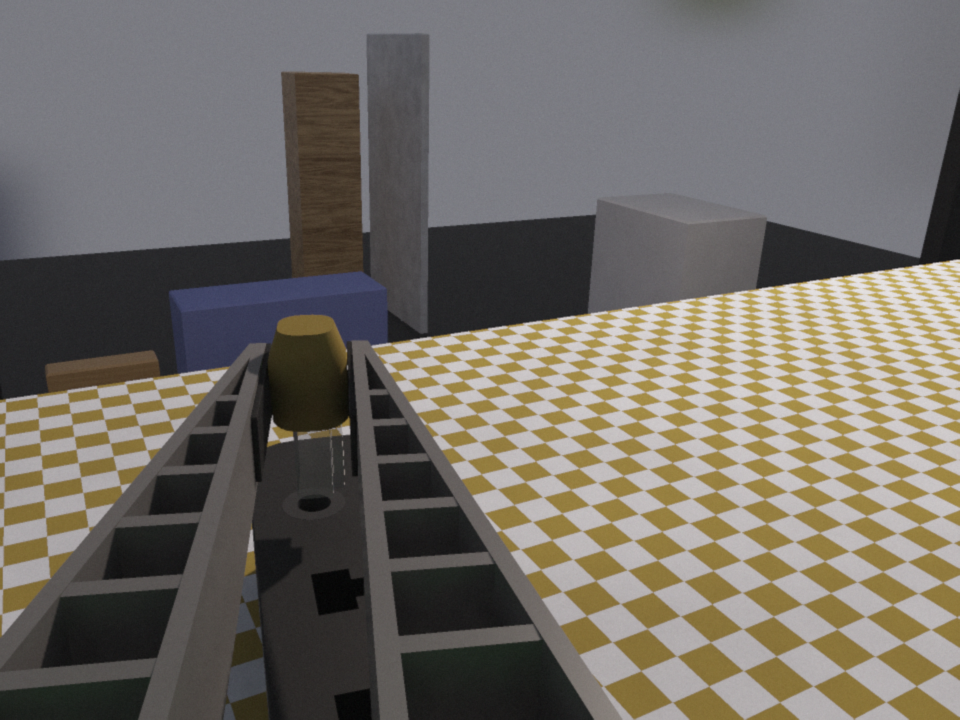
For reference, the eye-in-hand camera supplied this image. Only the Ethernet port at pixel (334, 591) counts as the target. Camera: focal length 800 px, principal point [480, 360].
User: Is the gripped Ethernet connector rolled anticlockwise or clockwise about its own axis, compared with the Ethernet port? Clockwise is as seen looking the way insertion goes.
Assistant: clockwise
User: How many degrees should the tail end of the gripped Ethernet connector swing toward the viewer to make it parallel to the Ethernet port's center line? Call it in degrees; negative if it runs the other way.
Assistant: 0
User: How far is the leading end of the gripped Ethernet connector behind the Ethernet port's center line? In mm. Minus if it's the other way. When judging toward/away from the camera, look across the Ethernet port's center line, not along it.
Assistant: 21.8
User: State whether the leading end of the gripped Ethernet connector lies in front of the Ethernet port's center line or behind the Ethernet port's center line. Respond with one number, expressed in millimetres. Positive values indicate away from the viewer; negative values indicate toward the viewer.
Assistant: 21.8
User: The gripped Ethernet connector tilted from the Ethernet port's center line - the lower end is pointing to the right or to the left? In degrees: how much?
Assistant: right, 1 deg
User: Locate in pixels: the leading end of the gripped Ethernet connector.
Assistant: [316, 483]
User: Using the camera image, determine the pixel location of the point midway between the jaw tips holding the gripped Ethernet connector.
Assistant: [310, 368]
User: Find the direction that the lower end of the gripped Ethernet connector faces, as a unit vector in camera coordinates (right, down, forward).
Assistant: [-0.02, 0.93, 0.37]
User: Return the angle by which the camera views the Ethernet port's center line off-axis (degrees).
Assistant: 53 deg
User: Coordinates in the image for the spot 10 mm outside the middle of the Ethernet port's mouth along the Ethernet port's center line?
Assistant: [332, 542]
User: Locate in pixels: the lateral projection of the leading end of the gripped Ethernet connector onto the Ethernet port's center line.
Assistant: [332, 545]
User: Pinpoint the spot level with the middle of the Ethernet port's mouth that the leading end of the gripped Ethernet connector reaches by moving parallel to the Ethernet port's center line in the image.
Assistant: [318, 525]
